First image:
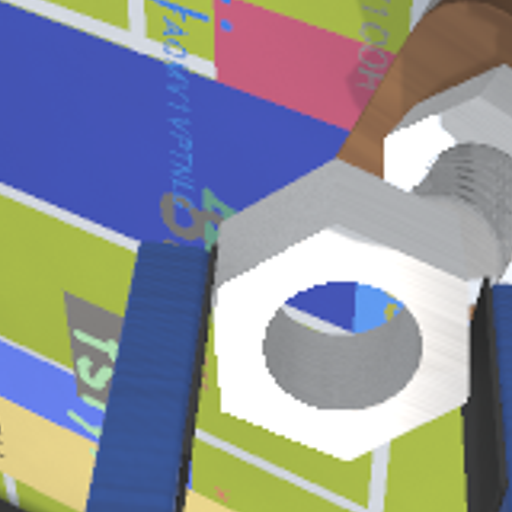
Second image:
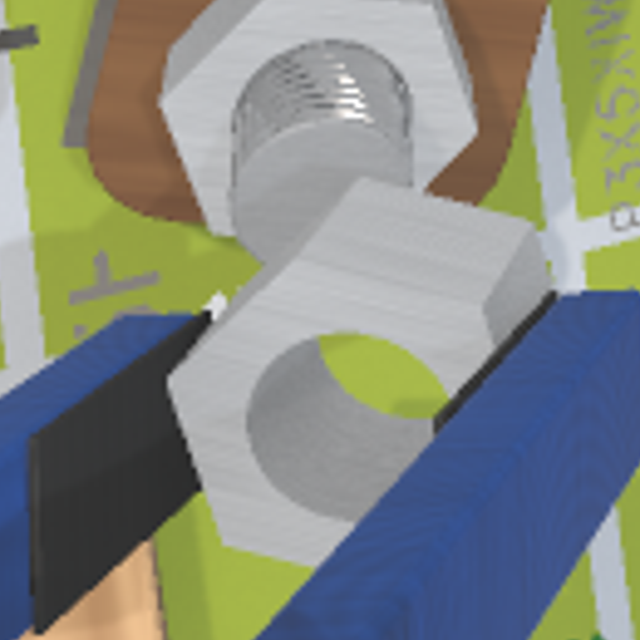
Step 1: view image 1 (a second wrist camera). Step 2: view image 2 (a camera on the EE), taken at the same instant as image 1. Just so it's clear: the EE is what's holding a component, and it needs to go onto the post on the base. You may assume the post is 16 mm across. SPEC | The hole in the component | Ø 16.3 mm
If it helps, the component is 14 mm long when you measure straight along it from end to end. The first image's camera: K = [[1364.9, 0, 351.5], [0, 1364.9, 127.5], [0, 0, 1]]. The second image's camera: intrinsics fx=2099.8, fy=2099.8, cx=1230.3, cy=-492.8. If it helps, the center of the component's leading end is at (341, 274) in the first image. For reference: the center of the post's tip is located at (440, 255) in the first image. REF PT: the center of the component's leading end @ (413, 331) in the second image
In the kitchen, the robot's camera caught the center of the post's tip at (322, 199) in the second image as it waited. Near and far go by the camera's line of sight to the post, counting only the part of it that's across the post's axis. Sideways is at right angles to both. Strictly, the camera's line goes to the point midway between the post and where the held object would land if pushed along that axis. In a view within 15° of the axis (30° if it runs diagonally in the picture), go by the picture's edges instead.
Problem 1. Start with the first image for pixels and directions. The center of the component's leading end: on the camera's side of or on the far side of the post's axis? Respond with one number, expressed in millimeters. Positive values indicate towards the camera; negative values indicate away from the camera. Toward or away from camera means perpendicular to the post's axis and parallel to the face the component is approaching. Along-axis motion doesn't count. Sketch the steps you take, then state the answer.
The first image: leading end at (341, 274), post at (440, 255)
The second image: leading end at (413, 331), post at (322, 199)
Let g be the gap along the axis, d the offset away from the first image's camera, and s the offset to the right in the first image
s ≈ -8.0 mm
In the first image it looks 7.8 mm out along the axis: 0.52 g + 0.85 d + 0.04 s = 7.8
In the second image it looks 11.5 mm out along the axis: 0.45 g - 0.87 d - 0.21 s = 11.5
Solving: g = 18.5 mm, d = -1.7 mm
=> 1.7
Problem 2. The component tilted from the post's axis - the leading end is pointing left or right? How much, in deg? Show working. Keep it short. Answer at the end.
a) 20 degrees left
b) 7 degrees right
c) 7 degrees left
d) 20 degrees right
Leading end at (341, 274)
10 mm back along its center line: (342, 327)
If it were straight, that would be at (308, 317)
The difference has a component of 33.7 px right
At about 9.63 px/mm, that's 33.7 / 9.63 = 3.5 mm
Its rear end leans asin(3.5 / 10) = 20° that way, so its leading end points left
=> a
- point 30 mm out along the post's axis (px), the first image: (357, 381)
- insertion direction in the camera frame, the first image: [0.34, -0.35, 0.87]
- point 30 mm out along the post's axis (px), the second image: (318, 379)
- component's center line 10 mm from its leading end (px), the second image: (368, 400)
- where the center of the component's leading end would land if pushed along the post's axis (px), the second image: (407, 226)
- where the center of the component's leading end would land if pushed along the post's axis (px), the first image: (394, 206)
